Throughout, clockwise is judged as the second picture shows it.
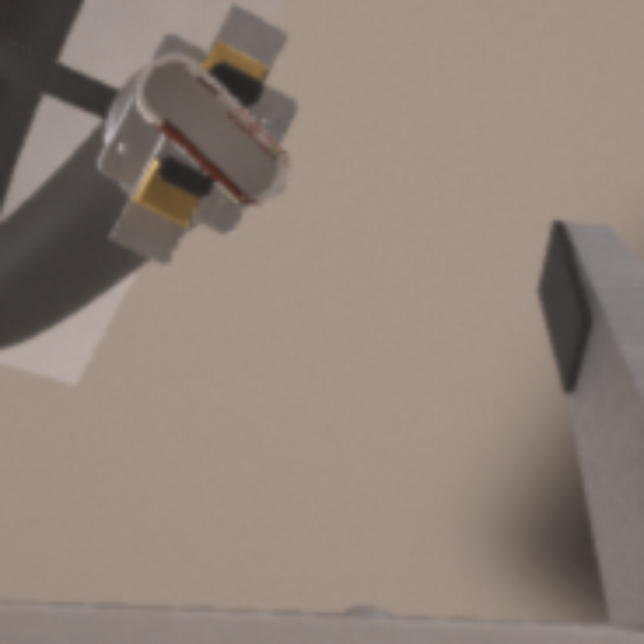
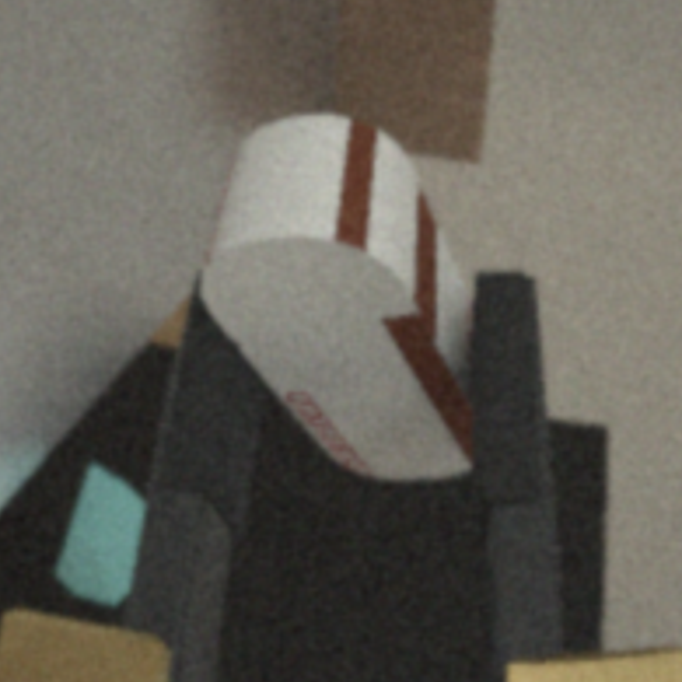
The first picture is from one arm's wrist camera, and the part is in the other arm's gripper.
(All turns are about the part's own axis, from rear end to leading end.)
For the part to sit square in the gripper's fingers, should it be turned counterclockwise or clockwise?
Clockwise
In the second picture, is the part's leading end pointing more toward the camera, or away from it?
Away
